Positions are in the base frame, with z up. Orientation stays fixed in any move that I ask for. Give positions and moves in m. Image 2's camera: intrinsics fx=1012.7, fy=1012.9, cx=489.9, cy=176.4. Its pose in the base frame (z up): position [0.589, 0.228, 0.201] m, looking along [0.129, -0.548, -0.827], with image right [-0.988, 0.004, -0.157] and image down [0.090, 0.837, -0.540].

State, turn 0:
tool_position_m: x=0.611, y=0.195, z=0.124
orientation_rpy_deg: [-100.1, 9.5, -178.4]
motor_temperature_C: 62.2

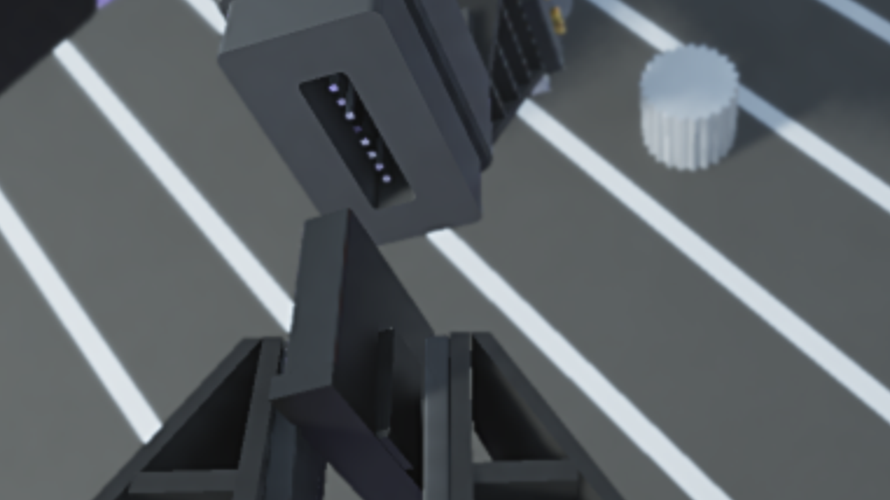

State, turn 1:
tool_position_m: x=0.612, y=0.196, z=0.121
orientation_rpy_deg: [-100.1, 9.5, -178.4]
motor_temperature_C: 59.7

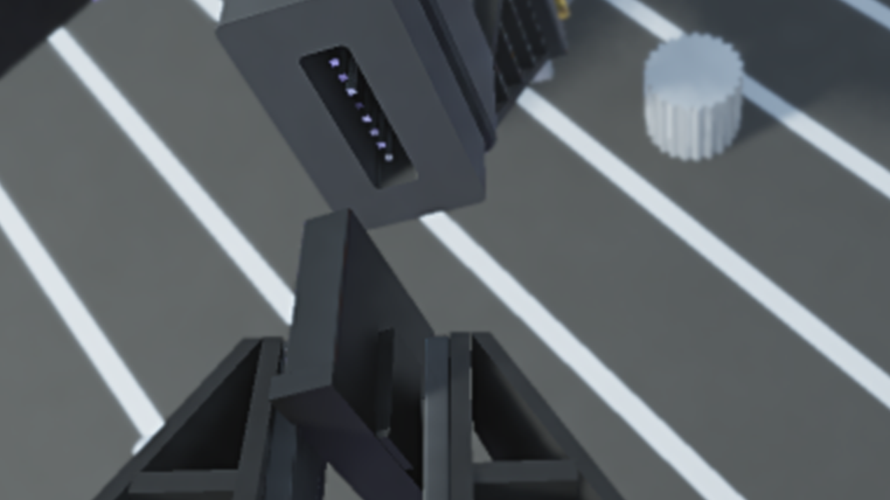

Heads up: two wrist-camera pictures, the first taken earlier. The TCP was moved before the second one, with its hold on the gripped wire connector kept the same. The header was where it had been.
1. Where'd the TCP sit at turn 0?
x=0.611, y=0.195, z=0.124
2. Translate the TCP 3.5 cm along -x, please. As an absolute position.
x=0.577, y=0.196, z=0.121
